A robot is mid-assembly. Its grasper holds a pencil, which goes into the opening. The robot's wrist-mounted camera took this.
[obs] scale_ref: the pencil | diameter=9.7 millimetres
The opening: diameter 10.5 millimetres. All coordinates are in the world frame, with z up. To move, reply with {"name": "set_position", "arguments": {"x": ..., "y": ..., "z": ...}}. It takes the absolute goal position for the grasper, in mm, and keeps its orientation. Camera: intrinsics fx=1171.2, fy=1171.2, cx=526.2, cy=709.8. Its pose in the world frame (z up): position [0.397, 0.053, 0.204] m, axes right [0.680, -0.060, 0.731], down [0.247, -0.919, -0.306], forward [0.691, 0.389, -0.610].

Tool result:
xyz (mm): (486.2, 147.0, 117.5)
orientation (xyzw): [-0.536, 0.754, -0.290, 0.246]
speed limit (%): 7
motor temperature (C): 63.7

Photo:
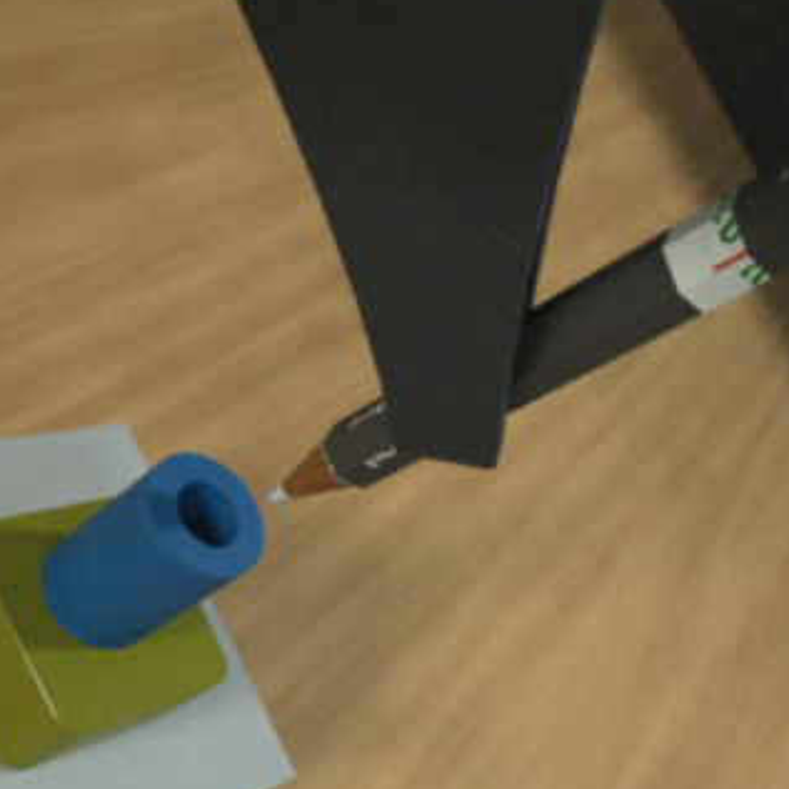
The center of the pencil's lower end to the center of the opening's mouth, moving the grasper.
{"name": "set_position", "arguments": {"x": 479.8, "y": 144.7, "z": 111.1}}
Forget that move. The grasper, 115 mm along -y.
{"name": "set_position", "arguments": {"x": 486.2, "y": 32.0, "z": 117.5}}
